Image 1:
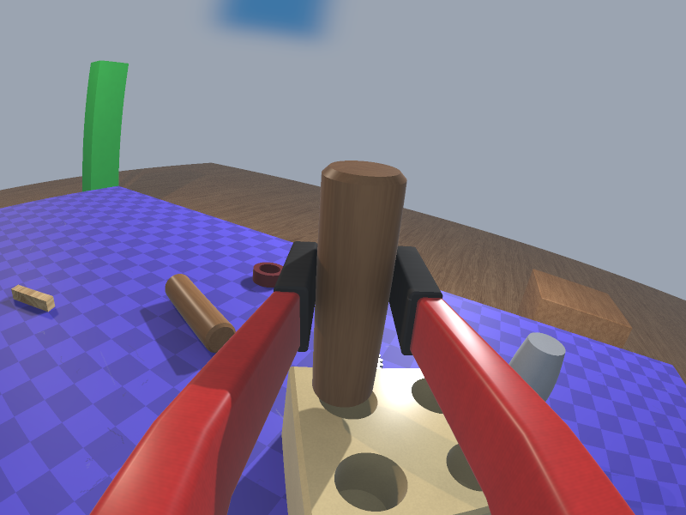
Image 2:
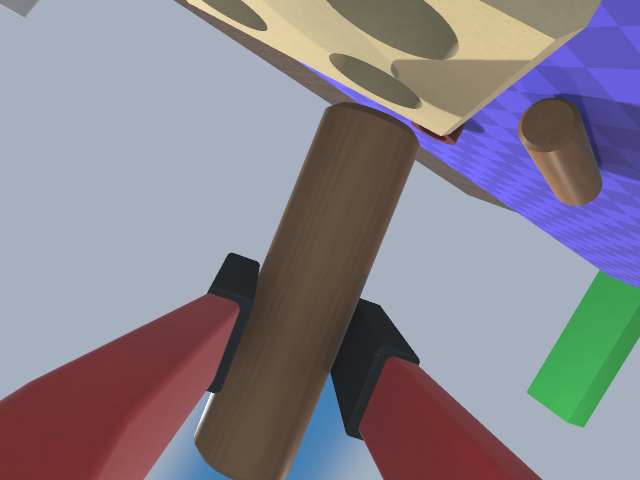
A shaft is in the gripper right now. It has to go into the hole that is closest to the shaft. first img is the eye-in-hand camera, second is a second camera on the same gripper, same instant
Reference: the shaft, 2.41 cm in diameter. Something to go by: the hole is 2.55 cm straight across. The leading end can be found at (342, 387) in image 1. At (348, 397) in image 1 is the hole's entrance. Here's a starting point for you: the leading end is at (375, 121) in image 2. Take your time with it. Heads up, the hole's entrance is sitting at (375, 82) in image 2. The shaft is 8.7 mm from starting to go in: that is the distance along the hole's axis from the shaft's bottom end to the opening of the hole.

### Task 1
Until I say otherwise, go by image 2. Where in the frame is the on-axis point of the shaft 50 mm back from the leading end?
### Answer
(296, 317)
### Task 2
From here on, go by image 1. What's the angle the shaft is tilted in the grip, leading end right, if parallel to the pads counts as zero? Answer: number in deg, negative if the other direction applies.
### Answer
-1.6
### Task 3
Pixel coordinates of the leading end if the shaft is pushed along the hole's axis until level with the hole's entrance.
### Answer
(338, 402)
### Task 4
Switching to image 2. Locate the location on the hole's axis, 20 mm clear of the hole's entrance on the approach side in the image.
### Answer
(335, 156)
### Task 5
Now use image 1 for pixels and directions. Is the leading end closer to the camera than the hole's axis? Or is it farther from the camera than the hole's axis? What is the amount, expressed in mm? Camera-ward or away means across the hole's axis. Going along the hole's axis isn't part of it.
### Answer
closer, 4 mm
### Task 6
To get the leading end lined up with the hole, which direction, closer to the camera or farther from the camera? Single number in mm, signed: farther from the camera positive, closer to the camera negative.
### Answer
+4
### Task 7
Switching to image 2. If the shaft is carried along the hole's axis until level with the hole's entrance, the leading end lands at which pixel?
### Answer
(393, 88)
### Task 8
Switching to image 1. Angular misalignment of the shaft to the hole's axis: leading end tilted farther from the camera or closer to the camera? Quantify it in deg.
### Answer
farther, 7.0°
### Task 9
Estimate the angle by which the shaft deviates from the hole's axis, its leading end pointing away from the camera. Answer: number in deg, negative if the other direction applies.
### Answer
+7.0
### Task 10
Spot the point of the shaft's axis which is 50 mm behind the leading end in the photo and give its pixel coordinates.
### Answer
(353, 279)
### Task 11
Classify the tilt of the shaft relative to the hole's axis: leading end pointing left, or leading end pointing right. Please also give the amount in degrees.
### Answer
right, 4.4°
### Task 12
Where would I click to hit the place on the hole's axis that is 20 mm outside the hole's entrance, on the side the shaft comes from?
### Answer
(357, 361)
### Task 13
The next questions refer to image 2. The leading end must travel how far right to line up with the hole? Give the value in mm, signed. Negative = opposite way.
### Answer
-4
